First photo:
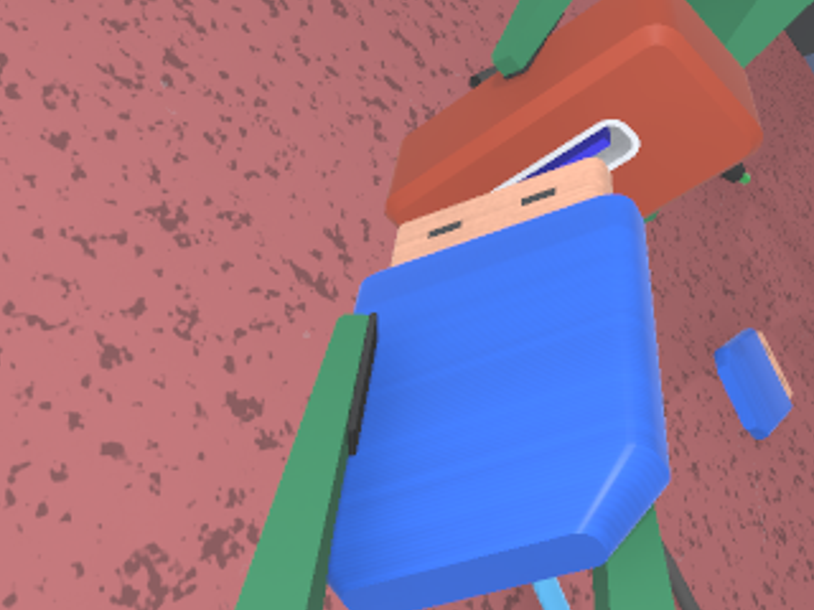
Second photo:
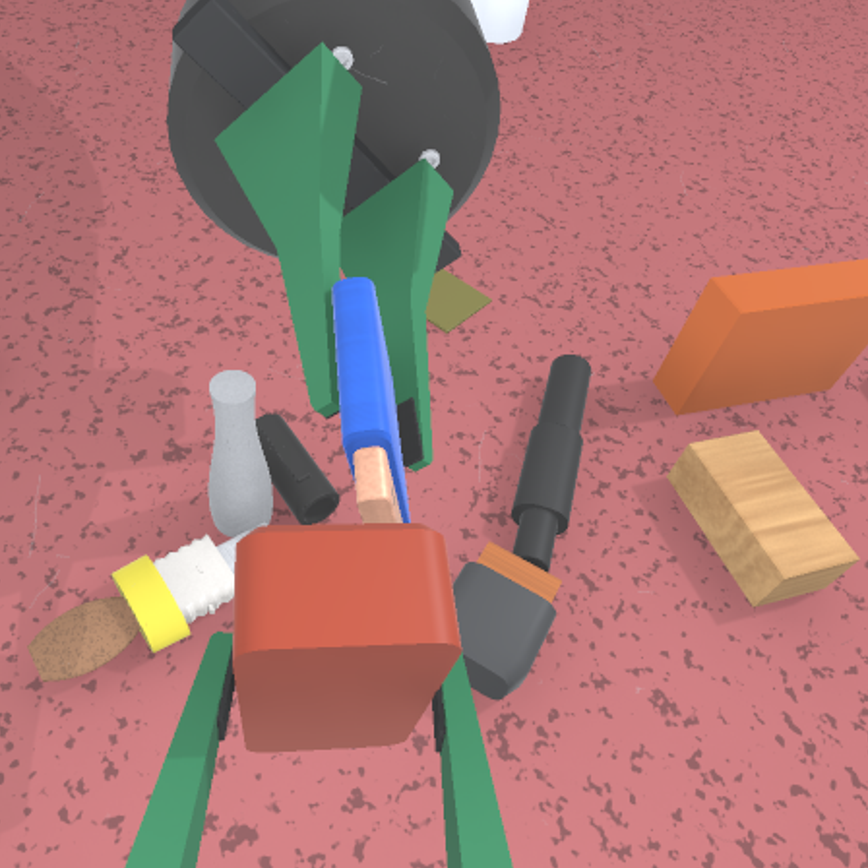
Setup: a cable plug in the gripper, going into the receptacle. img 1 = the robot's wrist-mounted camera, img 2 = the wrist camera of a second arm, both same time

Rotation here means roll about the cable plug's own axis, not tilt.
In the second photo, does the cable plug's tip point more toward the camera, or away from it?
toward

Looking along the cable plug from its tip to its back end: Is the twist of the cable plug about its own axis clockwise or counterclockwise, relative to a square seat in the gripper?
clockwise
